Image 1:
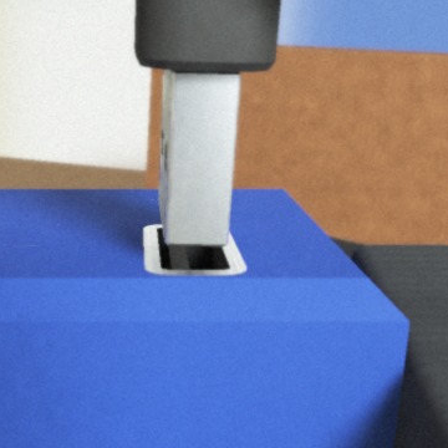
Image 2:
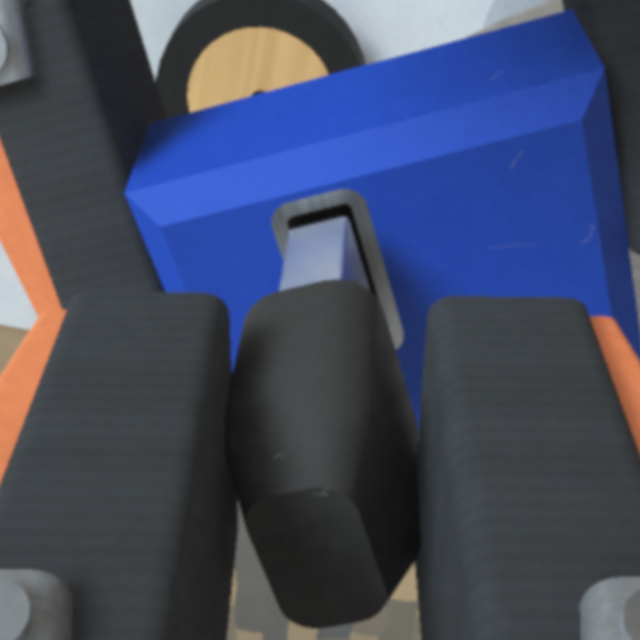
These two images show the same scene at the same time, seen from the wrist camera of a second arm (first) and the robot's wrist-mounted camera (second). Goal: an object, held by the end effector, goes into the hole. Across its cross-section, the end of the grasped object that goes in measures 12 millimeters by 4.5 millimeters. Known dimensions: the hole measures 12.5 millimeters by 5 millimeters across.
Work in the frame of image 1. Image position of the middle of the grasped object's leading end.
(189, 223)

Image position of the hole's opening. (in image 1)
(190, 247)

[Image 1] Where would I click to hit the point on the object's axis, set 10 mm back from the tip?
(197, 91)

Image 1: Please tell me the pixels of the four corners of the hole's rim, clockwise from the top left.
(156, 228), (214, 228), (231, 270), (160, 270)

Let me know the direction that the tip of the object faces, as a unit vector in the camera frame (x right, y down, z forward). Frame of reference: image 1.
[-0.03, 0.93, 0.37]

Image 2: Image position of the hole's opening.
(339, 281)

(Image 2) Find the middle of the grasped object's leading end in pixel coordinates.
(340, 292)

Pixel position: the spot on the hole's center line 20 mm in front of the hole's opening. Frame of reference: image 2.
(339, 441)

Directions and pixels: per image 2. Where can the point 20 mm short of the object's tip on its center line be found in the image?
(327, 449)

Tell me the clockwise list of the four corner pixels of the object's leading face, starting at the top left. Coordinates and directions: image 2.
(288, 229), (347, 214), (389, 352), (333, 364)

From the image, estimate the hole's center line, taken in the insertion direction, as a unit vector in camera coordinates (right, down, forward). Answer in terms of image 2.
[0.01, -0.59, 0.81]

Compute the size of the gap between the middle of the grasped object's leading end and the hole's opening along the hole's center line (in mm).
1.9 mm

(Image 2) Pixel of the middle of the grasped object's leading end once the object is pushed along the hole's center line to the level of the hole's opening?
(340, 279)

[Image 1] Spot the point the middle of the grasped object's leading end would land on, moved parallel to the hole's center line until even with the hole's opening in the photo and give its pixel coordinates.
(189, 247)

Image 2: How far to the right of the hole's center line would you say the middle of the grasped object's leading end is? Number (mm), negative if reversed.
0.1

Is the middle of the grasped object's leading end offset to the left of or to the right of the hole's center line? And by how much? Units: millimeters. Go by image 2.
Right, 0.1 mm

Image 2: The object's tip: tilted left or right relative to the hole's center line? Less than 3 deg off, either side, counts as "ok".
ok

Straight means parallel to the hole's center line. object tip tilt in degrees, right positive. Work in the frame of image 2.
2

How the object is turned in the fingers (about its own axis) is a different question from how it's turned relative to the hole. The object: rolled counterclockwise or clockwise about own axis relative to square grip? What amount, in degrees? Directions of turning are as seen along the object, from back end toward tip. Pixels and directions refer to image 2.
Counterclockwise, 17 deg

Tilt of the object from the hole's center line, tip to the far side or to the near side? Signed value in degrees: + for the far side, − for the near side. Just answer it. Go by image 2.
2

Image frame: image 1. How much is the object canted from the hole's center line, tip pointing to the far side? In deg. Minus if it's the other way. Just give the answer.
3

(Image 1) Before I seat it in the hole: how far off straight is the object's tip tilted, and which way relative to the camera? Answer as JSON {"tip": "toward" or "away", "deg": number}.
{"tip": "away", "deg": 3}

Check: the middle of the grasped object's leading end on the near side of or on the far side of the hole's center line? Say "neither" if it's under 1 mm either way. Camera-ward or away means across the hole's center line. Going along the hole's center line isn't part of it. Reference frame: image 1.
neither
